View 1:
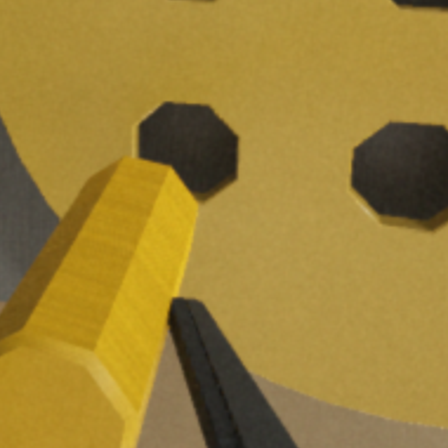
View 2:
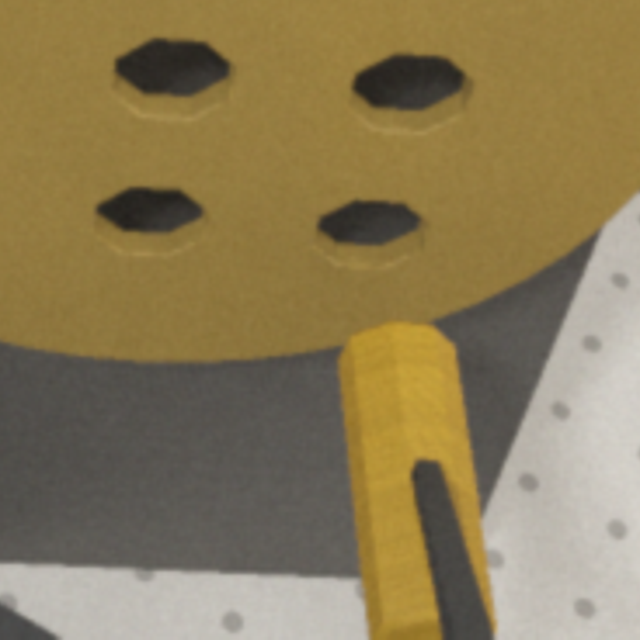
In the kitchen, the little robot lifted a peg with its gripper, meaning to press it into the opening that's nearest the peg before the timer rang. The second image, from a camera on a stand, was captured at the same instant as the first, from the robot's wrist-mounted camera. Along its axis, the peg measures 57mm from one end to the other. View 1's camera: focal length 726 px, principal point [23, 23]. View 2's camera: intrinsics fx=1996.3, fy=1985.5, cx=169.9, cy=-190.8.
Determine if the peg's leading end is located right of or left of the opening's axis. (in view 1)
Left
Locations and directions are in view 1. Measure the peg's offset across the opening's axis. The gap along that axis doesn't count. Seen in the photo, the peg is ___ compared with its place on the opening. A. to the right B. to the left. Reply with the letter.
B
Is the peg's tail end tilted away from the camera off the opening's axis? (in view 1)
Yes
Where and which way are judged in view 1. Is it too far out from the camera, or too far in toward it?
Too far out from the camera, 5.5 mm.
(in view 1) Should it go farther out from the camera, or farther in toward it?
Farther in toward the camera, 5.5 mm.
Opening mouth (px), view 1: [184, 152]
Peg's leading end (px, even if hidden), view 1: [140, 208]
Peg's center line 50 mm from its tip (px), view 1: [61, 383]
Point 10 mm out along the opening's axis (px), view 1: [178, 169]
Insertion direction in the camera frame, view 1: [0.32, -0.17, 0.93]
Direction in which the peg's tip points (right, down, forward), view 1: [0.34, -0.20, 0.92]
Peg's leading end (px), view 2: [395, 347]
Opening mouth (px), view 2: [370, 235]
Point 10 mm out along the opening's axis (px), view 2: [374, 278]
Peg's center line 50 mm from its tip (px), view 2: [429, 605]
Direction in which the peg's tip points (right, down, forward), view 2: [-0.04, -0.69, 0.72]
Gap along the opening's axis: 21.6 mm
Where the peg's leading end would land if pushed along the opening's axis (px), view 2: [385, 252]
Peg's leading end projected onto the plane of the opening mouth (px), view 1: [157, 167]
